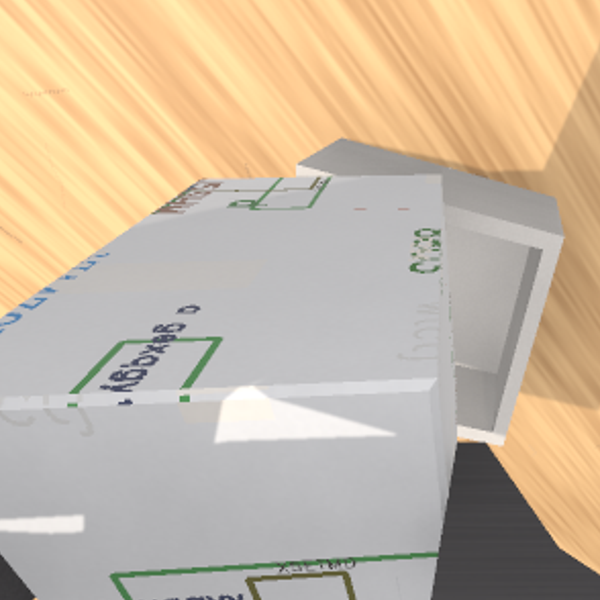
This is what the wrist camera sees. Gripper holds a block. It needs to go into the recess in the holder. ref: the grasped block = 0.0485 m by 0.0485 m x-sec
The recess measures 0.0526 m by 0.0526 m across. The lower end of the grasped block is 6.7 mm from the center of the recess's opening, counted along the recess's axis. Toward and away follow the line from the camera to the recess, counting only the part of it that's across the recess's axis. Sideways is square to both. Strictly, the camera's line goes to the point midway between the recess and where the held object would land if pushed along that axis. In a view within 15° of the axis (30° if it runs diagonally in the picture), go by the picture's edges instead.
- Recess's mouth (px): (415, 326)
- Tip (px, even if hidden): (345, 291)
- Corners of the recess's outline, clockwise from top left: (313, 188), (543, 249), (492, 432), (306, 392)
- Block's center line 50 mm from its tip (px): (304, 404)
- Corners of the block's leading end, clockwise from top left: (207, 182), (437, 178), (452, 375), (268, 383)
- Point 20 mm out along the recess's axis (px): (402, 362)
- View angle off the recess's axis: 24.9°
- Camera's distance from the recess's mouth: 15.3 cm
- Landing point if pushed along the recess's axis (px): (351, 281)
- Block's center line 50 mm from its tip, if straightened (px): (271, 398)
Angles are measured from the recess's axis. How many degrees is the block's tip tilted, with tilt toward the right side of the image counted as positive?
-5.7°
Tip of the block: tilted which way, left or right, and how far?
5.7° to the left
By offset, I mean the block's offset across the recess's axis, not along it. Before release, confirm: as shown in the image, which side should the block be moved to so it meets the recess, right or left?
Right
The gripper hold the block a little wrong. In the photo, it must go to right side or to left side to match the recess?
Right side
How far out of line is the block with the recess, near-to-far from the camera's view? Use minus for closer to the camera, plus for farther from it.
-2.2 mm
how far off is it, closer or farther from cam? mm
closer, 2.2 mm
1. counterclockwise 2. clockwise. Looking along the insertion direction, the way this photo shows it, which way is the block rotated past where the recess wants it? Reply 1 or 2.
1
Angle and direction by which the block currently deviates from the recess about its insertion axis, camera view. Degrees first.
14.1° counterclockwise
